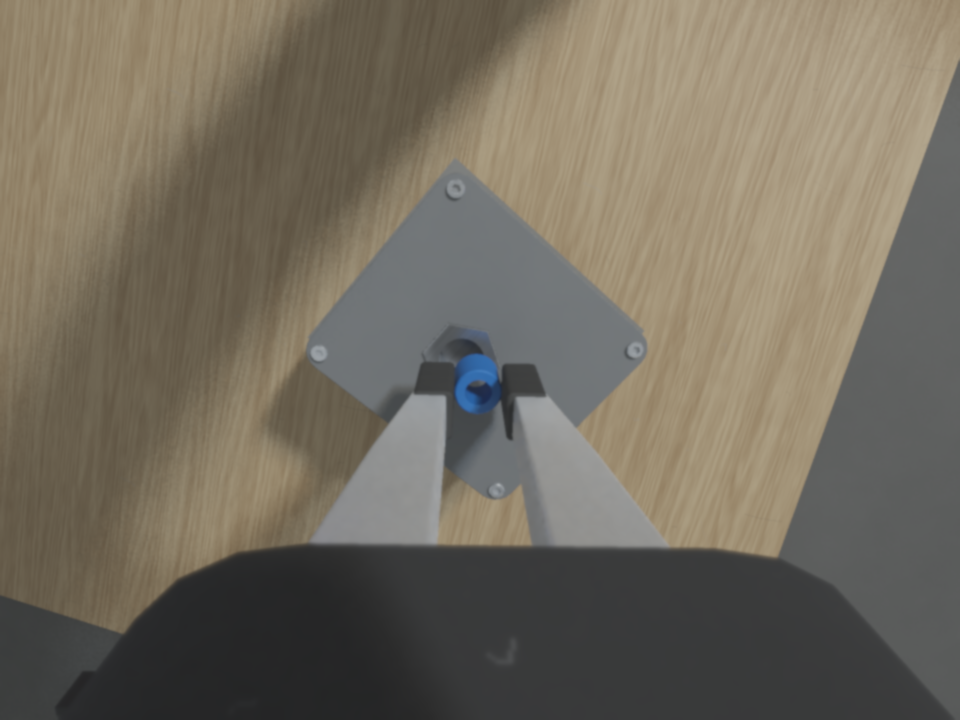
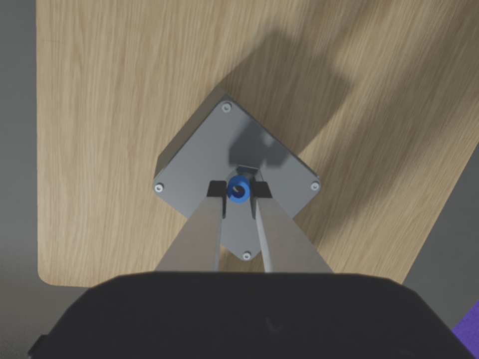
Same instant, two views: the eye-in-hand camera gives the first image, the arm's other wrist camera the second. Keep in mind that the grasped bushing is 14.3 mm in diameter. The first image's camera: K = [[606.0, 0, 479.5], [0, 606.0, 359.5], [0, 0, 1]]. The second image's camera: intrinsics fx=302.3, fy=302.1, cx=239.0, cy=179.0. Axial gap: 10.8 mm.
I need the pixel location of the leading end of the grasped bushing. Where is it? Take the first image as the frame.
(475, 375)
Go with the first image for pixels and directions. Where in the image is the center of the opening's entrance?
(461, 360)
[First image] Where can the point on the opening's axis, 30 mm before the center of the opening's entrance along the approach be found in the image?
(461, 391)
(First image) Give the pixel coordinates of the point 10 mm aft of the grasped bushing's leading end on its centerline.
(477, 387)
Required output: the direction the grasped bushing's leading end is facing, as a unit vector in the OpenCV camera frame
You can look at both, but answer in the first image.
[-0.06, -0.35, 0.94]
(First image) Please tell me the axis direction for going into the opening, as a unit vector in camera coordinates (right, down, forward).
[-0.02, -0.31, 0.95]
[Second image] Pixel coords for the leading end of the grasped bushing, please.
(238, 185)
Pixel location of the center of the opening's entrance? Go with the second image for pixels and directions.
(245, 183)
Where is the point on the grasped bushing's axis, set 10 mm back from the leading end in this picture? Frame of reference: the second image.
(238, 189)
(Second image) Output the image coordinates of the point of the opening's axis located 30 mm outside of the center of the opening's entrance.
(247, 197)
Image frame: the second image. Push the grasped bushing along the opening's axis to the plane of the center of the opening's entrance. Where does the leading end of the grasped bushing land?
(238, 181)
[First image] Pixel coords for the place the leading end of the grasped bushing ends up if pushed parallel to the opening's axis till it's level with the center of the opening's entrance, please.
(475, 364)
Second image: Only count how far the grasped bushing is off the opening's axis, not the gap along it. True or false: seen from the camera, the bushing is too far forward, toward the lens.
True
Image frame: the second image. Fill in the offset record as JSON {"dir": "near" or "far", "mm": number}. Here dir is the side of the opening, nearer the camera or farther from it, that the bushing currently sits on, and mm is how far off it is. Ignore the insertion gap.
{"dir": "near", "mm": 2.0}
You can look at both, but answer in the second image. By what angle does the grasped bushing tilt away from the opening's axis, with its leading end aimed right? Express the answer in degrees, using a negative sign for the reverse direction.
2
